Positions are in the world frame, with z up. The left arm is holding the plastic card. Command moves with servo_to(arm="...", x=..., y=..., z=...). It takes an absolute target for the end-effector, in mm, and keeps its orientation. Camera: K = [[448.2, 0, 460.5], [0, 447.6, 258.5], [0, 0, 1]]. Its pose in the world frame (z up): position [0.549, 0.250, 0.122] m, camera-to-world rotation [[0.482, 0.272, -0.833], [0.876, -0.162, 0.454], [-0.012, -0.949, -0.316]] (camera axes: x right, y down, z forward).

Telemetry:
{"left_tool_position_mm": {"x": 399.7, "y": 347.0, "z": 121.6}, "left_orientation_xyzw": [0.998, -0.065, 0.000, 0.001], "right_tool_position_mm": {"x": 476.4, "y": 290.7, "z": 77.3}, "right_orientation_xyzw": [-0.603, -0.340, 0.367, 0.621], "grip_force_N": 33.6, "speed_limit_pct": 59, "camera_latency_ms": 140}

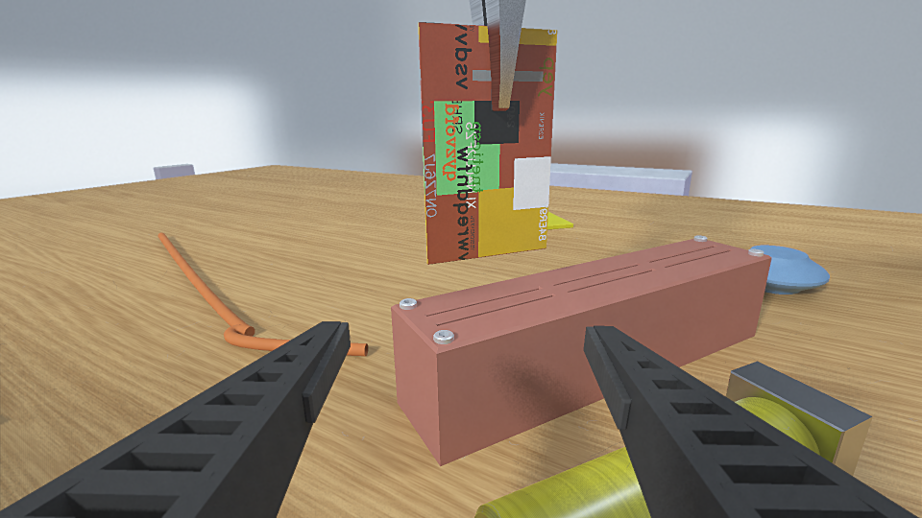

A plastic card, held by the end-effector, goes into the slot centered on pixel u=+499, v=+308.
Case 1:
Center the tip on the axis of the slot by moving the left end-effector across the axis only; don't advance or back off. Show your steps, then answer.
Now at {"x": 399.7, "y": 347.0, "z": 121.6}
Move by {"x": 15.0, "y": -4.7, "z": 0.0}
x: 399.7 + 15.0 = 414.7
y: 347.0 - 4.7 = 342.3
z: 121.6 + 0.0 = 121.6
=> servo_to(arm="left", x=414.7, y=342.3, z=121.6)
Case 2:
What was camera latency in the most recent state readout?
140 ms
